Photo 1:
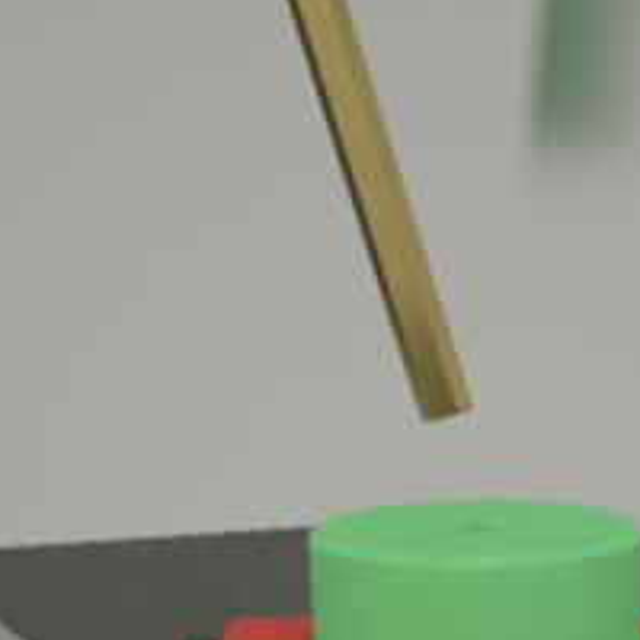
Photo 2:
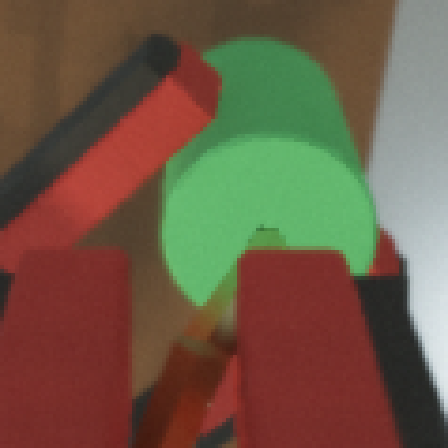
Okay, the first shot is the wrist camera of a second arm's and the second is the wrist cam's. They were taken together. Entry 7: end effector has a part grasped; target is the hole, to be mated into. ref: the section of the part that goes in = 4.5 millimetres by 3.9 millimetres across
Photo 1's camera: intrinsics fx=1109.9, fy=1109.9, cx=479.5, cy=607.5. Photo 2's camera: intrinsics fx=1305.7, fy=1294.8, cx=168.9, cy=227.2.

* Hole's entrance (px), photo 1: (483, 525)
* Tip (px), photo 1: (448, 417)
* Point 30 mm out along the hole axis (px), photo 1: (479, 131)
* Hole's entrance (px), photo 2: (267, 243)
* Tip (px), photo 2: (268, 245)
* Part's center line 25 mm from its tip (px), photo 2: (250, 275)
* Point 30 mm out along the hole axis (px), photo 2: (283, 354)
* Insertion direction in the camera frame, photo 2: [0.01, -0.39, 0.92]
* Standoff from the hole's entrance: 8.6 mm
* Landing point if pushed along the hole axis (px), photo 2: (264, 218)
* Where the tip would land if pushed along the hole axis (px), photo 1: (450, 521)
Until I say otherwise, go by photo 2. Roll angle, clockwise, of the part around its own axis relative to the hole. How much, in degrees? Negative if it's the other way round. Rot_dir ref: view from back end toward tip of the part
-19
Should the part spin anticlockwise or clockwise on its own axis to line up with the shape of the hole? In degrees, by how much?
19° clockwise
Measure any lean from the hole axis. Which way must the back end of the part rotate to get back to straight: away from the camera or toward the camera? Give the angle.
Away from the camera, 17°
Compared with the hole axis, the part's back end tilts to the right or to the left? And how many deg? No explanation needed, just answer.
5° left
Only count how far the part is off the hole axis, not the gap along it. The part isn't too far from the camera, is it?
No, it isn't.
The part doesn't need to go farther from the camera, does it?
Yes, it does.
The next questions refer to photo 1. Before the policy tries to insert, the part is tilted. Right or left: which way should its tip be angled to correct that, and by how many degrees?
Left, 17 degrees
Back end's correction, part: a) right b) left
a
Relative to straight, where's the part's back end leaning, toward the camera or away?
It's leaning away from the camera.
